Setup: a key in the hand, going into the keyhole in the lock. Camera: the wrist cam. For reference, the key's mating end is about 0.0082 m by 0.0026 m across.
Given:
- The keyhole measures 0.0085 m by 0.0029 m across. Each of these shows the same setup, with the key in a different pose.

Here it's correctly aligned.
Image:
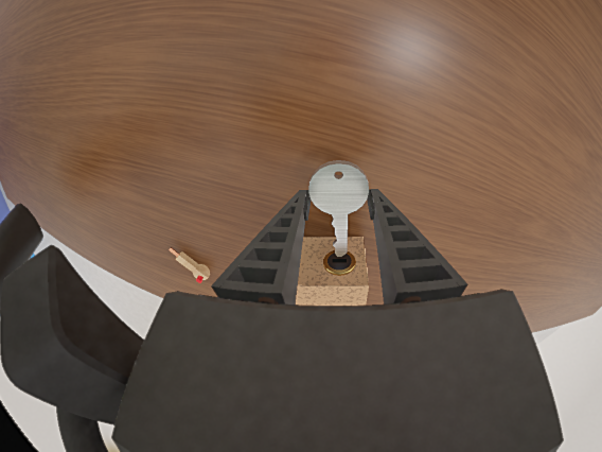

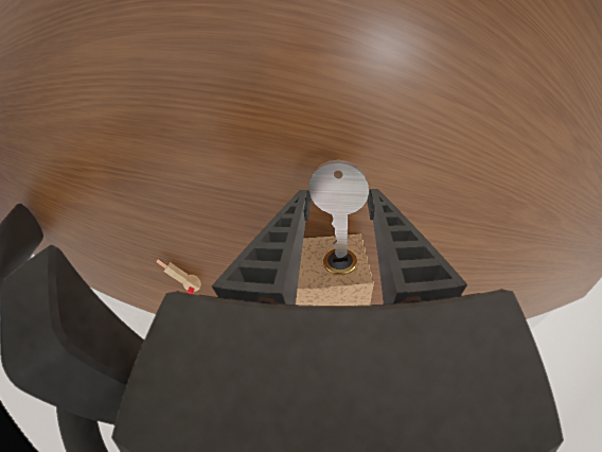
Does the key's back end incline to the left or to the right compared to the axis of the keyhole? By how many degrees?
Left, 0.1°
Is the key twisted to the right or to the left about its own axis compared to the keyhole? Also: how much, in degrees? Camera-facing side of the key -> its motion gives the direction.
Left, 11.9°
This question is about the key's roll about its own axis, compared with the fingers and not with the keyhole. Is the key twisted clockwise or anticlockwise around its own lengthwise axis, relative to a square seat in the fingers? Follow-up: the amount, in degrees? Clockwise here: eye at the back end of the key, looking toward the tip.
Clockwise, 6.2°
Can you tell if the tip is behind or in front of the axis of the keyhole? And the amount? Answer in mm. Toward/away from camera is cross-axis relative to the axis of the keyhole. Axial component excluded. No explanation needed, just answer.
Behind, 2 mm
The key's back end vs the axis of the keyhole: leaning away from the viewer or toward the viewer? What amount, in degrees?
Away, 0.8°
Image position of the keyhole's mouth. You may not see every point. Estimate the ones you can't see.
[340, 260]
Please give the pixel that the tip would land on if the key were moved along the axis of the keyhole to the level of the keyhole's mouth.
[339, 256]
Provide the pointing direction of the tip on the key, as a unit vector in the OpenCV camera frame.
[0.04, 0.84, 0.54]
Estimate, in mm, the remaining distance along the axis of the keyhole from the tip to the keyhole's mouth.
1 mm

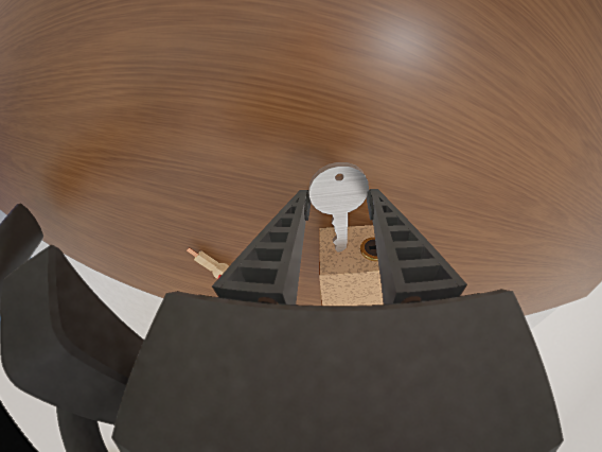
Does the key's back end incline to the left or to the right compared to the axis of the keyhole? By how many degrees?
Right, 0.6°
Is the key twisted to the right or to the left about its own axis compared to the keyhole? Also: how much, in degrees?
Right, 5.8°
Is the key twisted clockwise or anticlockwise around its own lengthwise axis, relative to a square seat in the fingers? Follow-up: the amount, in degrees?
Anticlockwise, 9.5°
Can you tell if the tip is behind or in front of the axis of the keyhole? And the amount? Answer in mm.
In front, 8 mm
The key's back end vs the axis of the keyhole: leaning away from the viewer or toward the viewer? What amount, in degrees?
Toward, 3.9°
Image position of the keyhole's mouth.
[375, 247]
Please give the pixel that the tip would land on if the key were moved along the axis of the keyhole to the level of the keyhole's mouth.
[339, 254]
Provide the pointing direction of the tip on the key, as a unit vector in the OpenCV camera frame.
[0.04, 0.77, 0.63]
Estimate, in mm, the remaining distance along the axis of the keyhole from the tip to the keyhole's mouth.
4 mm

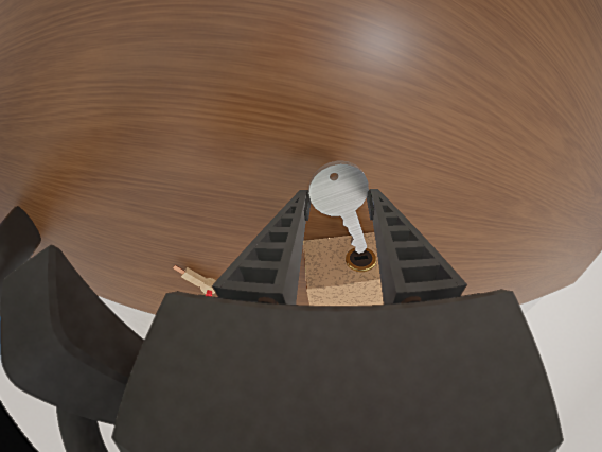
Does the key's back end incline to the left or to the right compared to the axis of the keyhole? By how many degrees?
Left, 16.0°
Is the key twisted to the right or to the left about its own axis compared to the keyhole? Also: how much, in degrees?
Right, 1.0°
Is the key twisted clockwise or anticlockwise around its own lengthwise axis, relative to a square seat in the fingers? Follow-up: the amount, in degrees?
Anticlockwise, 9.9°
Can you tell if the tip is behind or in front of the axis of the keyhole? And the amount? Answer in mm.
In front, 4 mm
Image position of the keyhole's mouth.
[361, 257]
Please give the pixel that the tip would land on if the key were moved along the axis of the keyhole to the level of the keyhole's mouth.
[359, 263]
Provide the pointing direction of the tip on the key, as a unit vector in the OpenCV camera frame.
[0.31, 0.77, 0.55]
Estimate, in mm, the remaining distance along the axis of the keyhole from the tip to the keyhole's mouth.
11 mm

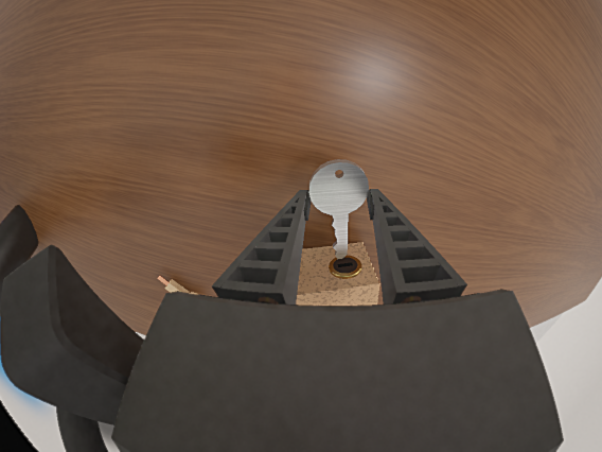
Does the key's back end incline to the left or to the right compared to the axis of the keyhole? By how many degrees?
Right, 1.2°
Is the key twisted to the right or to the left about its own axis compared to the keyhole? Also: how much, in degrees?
Left, 1.7°
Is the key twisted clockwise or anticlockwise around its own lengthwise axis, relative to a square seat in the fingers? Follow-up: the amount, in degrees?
Anticlockwise, 7.2°
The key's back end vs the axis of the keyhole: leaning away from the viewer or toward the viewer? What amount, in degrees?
Toward, 5.5°
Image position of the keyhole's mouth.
[345, 265]
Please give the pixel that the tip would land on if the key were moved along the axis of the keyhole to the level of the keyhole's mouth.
[339, 265]
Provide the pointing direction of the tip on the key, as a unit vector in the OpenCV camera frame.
[0.04, 0.86, 0.51]
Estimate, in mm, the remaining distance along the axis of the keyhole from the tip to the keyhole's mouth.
6 mm

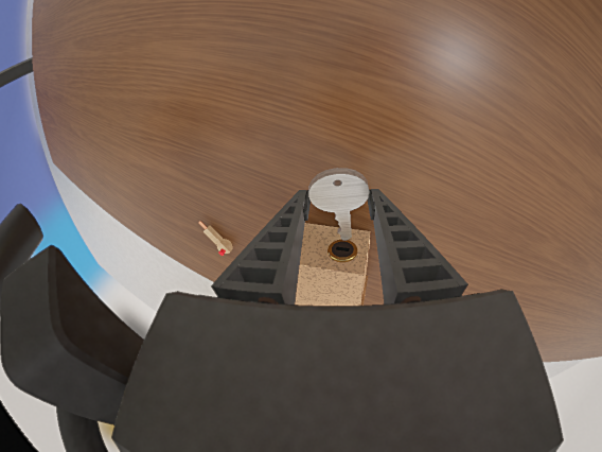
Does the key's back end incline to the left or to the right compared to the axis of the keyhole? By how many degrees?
Left, 3.9°
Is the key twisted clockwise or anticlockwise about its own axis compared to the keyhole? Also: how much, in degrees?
Anticlockwise, 13.8°
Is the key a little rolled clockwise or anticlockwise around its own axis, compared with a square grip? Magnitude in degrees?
Anticlockwise, 2.5°
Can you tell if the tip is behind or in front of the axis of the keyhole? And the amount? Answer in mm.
In front, 1 mm
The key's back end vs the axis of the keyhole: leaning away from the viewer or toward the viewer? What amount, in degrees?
Toward, 17.9°
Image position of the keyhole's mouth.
[342, 249]
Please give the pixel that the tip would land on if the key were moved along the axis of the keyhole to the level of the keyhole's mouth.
[344, 250]
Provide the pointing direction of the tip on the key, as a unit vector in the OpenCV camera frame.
[0.12, 0.61, 0.78]
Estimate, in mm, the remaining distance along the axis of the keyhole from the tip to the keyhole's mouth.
11 mm

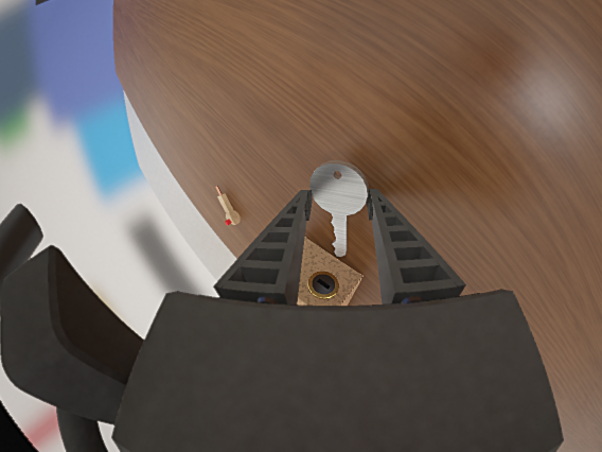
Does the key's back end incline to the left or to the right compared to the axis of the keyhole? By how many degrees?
Left, 11.9°
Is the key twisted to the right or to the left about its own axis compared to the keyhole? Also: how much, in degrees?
Right, 16.5°
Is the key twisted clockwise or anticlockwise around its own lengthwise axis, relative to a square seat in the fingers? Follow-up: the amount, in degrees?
Clockwise, 17.3°
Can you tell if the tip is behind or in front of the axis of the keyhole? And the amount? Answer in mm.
Behind, 11 mm
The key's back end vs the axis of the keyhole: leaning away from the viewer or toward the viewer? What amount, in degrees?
Away, 4.5°
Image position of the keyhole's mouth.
[323, 284]
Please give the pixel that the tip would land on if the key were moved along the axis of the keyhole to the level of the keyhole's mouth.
[333, 271]
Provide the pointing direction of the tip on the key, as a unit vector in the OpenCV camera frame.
[0.04, 0.83, 0.56]
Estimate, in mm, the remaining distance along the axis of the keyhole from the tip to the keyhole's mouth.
19 mm

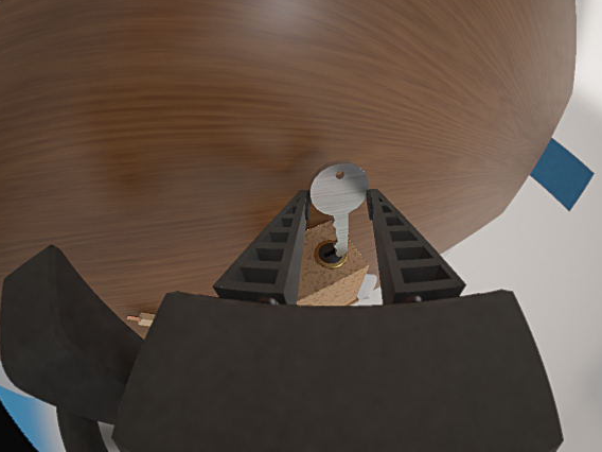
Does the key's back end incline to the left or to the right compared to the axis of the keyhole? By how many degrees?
Left, 6.2°
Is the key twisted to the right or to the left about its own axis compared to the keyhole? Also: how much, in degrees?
Left, 18.1°
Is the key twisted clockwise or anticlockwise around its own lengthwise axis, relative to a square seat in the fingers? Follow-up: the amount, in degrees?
Anticlockwise, 13.8°
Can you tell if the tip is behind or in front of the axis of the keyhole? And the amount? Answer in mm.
In front, 1 mm
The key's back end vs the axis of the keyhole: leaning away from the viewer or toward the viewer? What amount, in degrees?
Away, 9.9°
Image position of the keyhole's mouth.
[330, 253]
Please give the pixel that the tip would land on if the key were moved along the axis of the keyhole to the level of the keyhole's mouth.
[339, 255]
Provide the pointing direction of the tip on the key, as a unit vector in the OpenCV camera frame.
[0.04, 0.83, 0.56]
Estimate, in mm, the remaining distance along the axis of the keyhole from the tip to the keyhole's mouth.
0 mm
